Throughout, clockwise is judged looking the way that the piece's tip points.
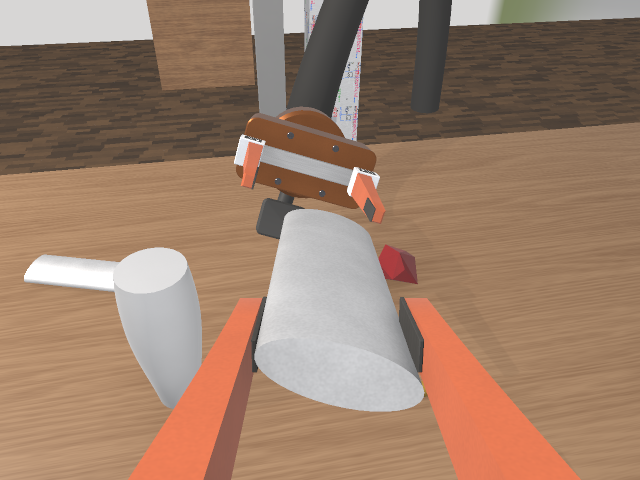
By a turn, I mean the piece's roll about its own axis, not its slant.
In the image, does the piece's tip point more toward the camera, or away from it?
away

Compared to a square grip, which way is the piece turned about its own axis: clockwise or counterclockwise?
clockwise
